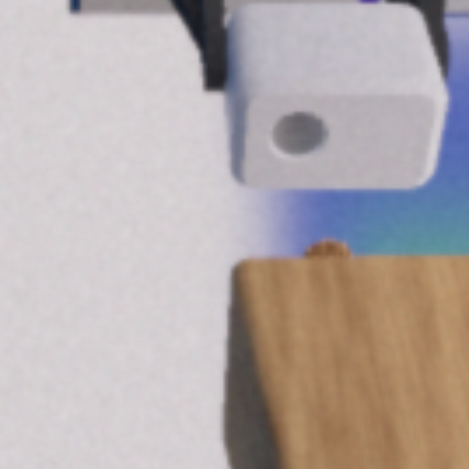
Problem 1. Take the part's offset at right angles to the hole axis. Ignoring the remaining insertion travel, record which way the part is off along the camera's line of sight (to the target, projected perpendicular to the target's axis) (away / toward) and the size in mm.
Toward, 4.0 mm
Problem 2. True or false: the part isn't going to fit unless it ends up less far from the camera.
False
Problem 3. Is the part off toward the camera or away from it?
toward
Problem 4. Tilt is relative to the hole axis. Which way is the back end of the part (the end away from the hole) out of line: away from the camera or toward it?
Toward it
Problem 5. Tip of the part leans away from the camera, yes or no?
Yes
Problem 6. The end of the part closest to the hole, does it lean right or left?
It leans left.
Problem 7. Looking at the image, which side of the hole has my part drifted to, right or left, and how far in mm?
Right, 0.8 mm
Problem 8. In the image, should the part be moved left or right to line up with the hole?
Left
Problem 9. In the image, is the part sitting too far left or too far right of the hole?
Right
